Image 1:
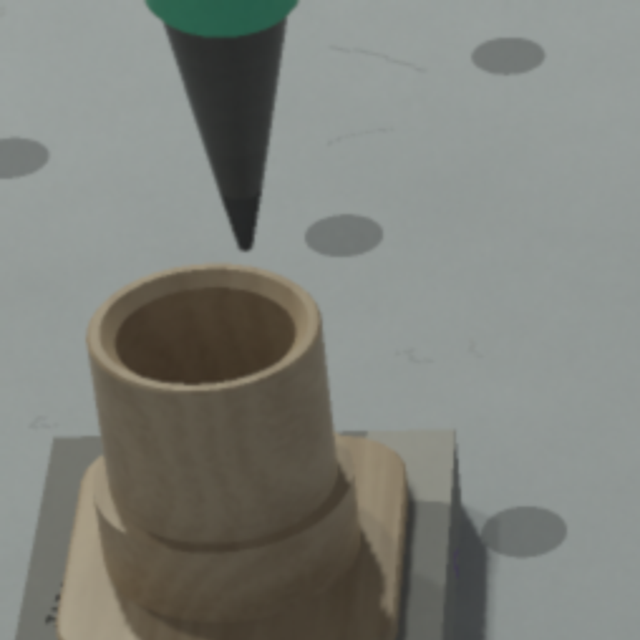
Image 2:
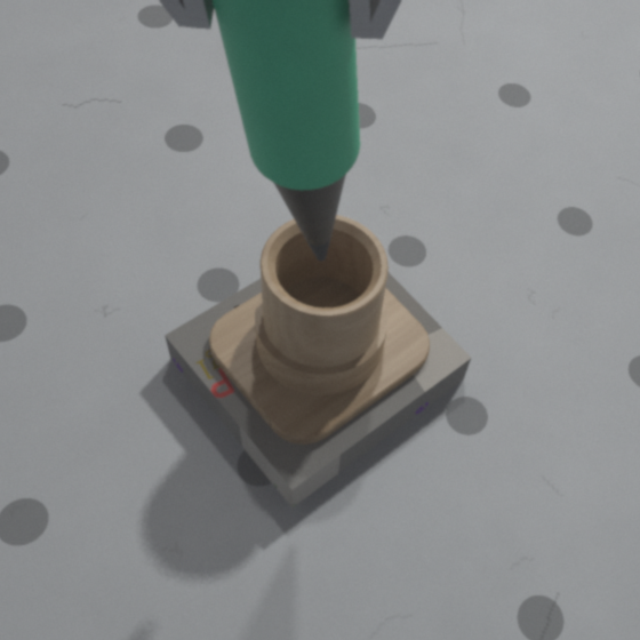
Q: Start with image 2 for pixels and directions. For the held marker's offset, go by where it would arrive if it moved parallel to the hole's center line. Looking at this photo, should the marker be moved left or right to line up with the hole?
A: It should be moved right.
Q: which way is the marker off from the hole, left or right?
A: left
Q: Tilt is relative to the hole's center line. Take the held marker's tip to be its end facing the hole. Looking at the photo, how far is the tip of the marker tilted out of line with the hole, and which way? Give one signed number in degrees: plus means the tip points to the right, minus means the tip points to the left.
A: 5°
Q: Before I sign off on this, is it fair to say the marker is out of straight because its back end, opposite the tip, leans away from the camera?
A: No
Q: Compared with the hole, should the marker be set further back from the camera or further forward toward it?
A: Further back
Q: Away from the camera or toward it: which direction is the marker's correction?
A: Away from the camera.
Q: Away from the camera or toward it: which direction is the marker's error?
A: Toward the camera.
